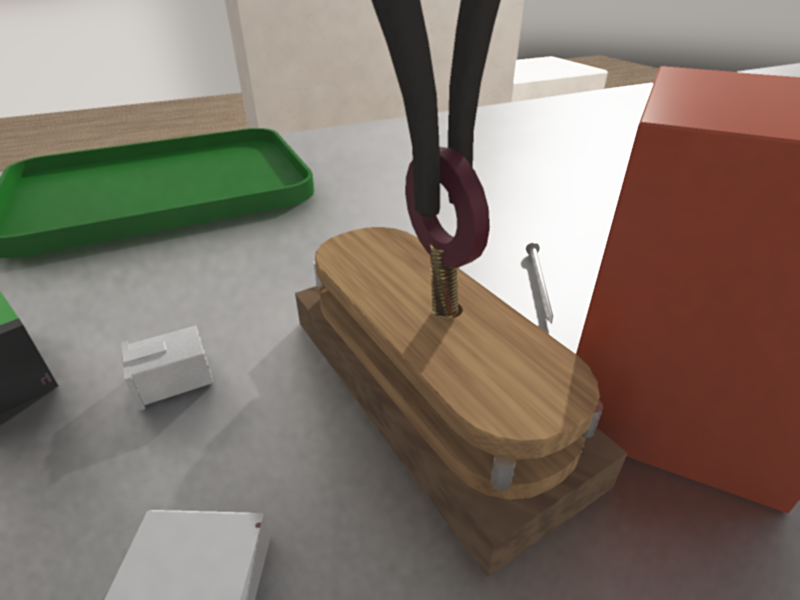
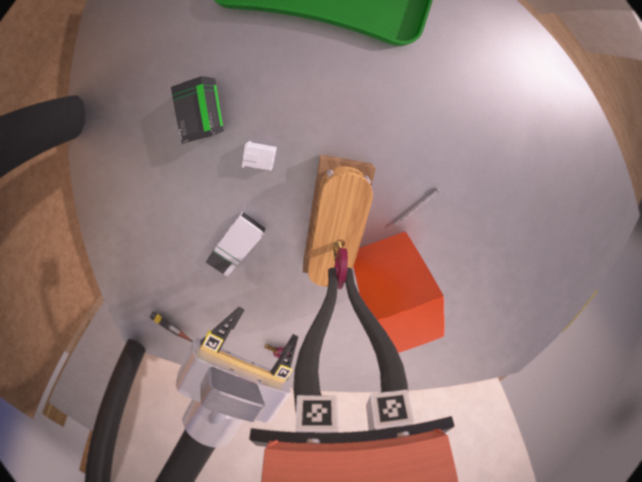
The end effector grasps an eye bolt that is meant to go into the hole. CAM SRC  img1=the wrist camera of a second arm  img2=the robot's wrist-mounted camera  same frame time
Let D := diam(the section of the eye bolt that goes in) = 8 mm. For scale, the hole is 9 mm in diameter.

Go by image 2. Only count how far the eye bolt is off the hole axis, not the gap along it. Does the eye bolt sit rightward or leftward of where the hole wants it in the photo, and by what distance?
Leftward, 2.3 mm
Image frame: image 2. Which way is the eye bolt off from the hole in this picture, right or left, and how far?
Left, 2.3 mm
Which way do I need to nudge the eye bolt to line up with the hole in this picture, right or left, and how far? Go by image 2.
Right, 2.3 mm
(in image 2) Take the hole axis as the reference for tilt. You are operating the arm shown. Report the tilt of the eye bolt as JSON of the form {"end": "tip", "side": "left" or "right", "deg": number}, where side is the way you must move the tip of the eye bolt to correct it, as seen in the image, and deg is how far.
{"end": "tip", "side": "left", "deg": 1.8}
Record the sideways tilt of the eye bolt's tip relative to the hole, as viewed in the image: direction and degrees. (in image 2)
Right, 1.8°
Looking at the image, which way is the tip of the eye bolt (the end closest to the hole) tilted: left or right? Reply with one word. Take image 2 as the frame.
right
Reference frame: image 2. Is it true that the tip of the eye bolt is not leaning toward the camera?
Yes
